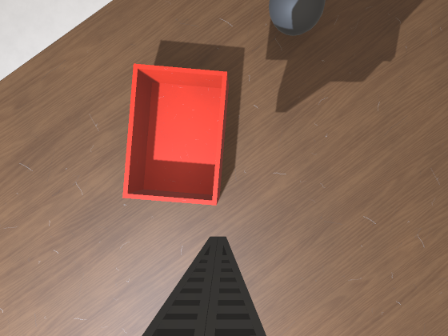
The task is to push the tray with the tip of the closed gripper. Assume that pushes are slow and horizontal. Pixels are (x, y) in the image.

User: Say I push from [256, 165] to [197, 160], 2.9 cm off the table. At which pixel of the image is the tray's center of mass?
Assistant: [181, 137]

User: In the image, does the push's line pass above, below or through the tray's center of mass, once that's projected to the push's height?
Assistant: Below it

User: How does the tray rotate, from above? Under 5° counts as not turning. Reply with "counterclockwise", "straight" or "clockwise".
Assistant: clockwise
